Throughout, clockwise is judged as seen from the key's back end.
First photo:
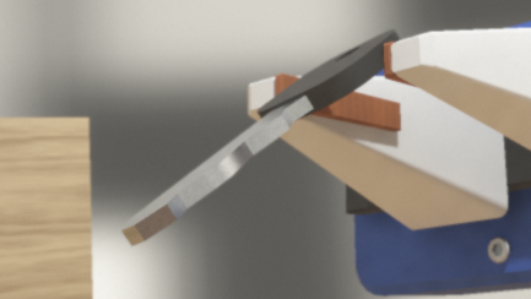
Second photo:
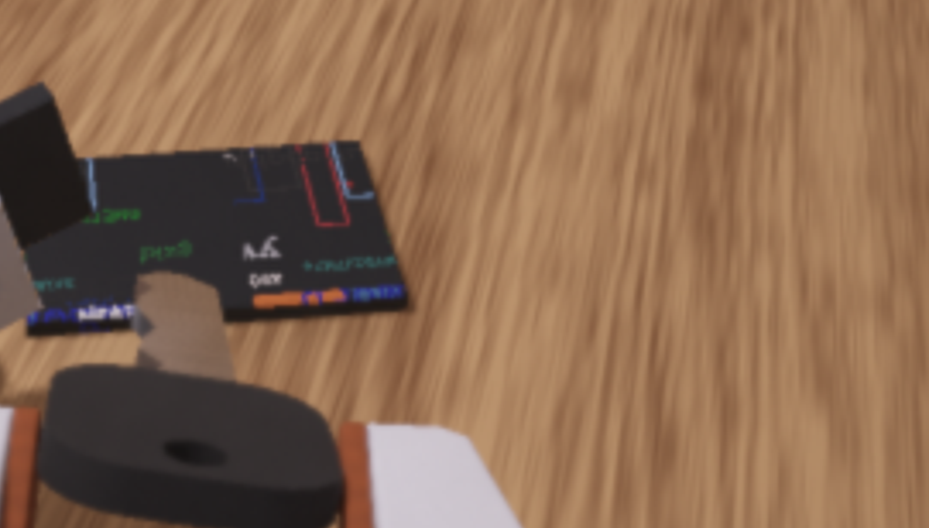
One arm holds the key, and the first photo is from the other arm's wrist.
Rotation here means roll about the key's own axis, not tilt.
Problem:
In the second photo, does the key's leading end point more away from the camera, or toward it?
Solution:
Away

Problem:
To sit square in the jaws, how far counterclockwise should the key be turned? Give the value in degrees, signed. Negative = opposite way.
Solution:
7

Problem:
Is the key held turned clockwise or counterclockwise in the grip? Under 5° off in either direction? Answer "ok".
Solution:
Clockwise
